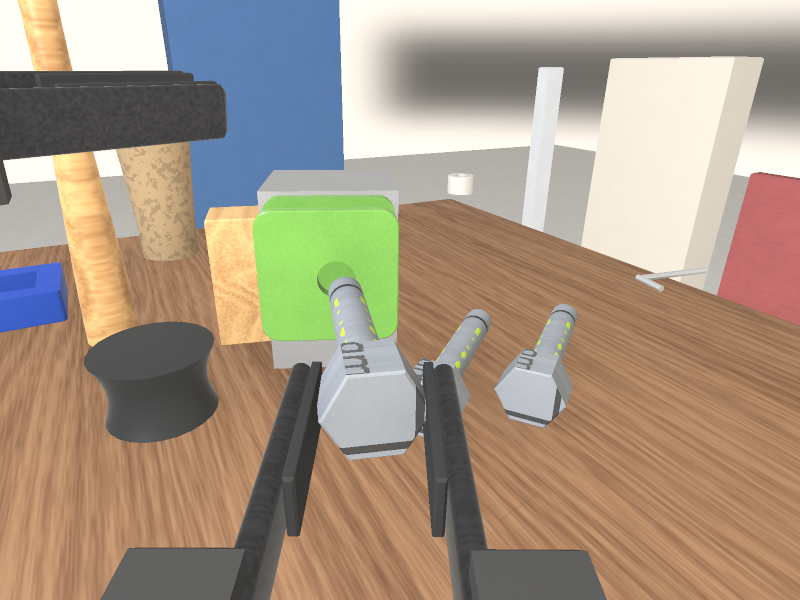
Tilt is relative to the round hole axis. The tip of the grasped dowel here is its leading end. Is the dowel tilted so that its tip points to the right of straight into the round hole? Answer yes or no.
no
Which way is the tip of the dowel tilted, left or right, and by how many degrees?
Left, 6 degrees
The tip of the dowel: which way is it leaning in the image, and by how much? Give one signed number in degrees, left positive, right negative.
6°
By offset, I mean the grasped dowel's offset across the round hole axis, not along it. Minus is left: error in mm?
2.8 mm
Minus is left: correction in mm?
-2.8 mm
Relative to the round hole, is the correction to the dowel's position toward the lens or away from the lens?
Toward the lens
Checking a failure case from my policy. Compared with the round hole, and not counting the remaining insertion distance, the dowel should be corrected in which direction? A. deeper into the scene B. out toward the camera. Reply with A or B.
B
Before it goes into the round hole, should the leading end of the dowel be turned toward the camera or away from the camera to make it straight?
toward
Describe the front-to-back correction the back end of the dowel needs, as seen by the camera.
Leaning away from the camera
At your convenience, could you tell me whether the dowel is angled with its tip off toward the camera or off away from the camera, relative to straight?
Away
